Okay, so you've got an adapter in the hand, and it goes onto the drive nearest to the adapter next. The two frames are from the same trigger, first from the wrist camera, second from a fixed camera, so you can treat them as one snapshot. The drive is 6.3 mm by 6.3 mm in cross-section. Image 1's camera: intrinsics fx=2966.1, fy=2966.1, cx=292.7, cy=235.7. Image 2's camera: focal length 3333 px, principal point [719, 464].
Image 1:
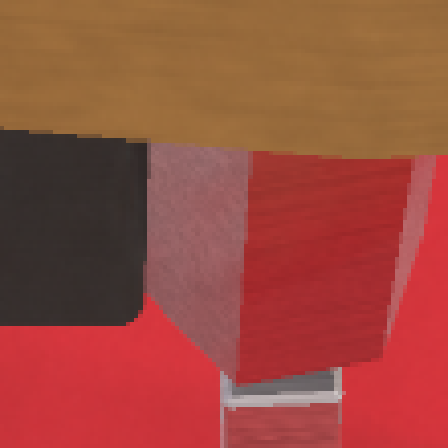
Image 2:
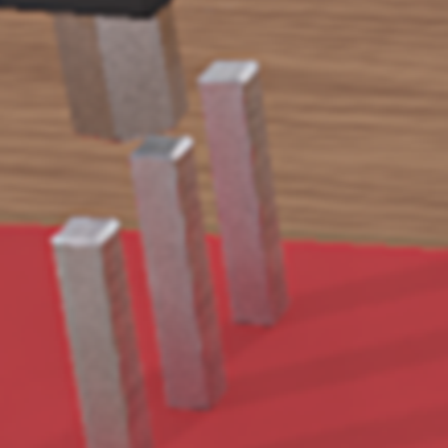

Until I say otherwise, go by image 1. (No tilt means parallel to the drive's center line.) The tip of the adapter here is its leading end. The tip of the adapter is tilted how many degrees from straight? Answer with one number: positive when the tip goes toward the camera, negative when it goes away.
+3°
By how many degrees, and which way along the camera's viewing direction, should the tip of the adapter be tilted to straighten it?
3° away from the camera
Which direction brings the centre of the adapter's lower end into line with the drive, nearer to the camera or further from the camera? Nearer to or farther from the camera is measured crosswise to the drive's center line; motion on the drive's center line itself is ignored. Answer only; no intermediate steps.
nearer
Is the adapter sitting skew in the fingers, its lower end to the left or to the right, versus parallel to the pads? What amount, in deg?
left, 2°
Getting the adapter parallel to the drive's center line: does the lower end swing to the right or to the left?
right
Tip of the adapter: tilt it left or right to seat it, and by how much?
Right by 2°
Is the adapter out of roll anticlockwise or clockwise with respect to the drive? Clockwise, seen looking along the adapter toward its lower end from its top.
anticlockwise
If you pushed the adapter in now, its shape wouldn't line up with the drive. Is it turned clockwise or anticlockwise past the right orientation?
It's turned anticlockwise past it.
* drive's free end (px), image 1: [279, 346]
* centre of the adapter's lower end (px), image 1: [280, 262]
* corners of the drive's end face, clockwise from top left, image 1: [225, 302], [327, 296], [334, 390], [231, 396]
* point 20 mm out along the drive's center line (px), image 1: [282, 180]
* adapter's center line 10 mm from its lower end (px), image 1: [289, 171]
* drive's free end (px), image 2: [160, 145]
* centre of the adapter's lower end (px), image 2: [132, 122]
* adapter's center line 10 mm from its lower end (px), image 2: [118, 47]
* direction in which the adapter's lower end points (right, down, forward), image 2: [0.09, 0.89, 0.46]
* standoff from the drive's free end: 0.0029 m
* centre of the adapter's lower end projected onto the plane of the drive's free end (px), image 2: [135, 143]
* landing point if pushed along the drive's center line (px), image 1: [280, 285]
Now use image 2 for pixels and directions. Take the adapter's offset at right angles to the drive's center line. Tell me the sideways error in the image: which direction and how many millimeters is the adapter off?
Left, 3.0 mm
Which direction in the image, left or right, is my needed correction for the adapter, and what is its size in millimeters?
Right, 3.0 mm
